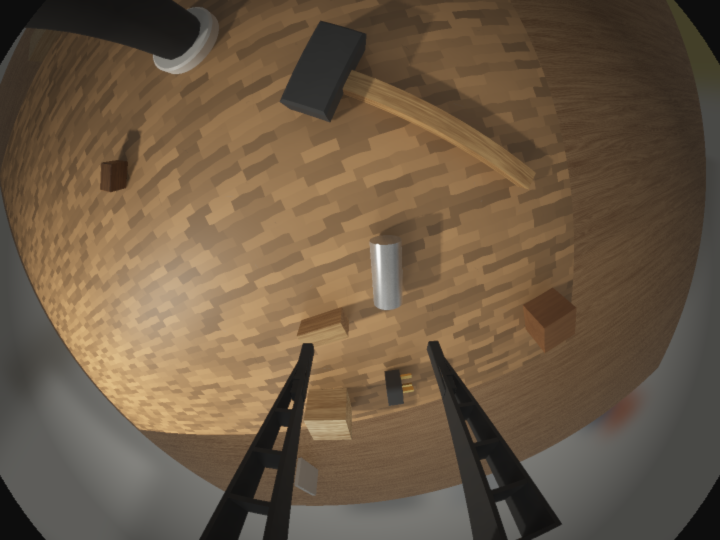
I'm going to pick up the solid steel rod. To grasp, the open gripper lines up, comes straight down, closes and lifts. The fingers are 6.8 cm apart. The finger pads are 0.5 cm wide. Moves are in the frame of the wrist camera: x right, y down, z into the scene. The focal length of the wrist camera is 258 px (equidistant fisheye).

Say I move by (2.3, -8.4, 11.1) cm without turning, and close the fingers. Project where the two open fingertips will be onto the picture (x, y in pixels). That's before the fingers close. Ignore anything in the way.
(355, 232) and (421, 233)

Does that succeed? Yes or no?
No

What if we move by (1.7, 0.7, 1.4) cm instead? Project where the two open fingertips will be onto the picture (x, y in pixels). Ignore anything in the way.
(344, 351) and (445, 347)

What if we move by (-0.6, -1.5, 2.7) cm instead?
(311, 315) and (409, 314)

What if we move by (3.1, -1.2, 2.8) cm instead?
(365, 319) and (459, 315)

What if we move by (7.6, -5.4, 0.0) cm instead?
(441, 257) and (531, 258)

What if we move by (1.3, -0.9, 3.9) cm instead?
(340, 320) and (431, 318)

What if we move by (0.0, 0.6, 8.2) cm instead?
(329, 327) and (404, 325)

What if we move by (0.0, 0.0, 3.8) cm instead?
(322, 332) and (413, 331)

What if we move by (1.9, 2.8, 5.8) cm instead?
(349, 359) and (429, 356)
